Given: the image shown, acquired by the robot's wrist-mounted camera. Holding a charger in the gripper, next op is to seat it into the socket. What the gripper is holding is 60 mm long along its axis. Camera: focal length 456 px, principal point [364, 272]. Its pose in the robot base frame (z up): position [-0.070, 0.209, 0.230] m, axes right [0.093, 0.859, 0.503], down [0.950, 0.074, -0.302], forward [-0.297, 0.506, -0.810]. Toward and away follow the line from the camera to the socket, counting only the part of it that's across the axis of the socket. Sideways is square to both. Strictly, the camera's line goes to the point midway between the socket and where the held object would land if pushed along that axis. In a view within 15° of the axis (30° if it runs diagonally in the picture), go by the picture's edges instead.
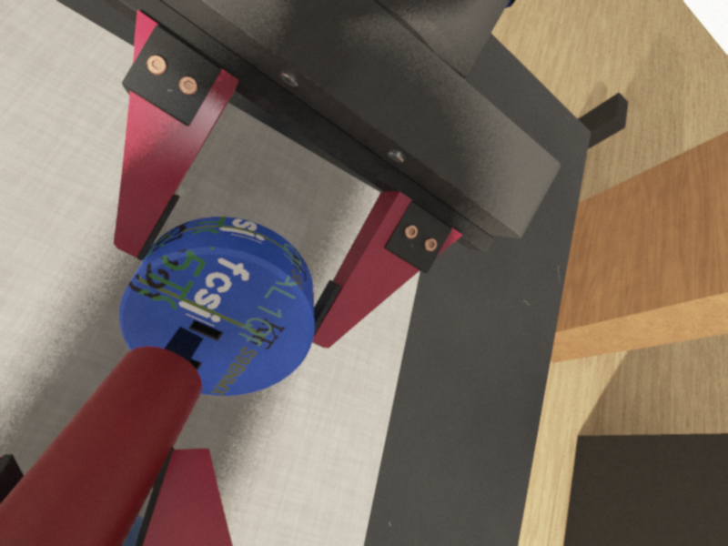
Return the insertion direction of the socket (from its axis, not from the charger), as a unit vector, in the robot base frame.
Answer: [-0.76, 0.30, -0.57]
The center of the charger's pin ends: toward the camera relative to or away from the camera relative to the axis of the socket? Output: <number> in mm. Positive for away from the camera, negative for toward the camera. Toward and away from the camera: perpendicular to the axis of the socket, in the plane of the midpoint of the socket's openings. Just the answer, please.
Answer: -3
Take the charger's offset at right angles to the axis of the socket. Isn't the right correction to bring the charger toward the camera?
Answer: No
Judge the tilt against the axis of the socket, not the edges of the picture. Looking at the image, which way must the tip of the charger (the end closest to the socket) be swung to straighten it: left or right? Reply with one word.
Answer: left
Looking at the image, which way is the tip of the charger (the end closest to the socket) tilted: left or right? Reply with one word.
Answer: right
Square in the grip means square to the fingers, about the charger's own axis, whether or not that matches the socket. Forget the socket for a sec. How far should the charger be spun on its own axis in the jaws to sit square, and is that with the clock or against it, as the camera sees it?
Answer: 29.8 degrees against the clock
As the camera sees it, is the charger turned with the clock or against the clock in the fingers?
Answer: with
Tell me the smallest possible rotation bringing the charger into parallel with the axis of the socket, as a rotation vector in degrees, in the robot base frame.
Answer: [-5, 3, 8]
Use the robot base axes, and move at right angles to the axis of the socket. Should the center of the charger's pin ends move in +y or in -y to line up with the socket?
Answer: +y
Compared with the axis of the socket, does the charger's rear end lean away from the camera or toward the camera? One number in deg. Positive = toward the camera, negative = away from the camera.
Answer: 2.5
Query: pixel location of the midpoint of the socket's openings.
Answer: [195, 346]
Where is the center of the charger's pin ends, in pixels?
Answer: [181, 350]
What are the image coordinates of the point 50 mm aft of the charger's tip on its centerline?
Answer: [56, 541]
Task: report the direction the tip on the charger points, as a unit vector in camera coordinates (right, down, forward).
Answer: [0.03, -0.44, 0.90]
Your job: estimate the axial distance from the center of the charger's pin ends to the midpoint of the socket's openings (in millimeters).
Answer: 6 mm
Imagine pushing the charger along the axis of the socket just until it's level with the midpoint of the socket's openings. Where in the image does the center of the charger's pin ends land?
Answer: [186, 334]
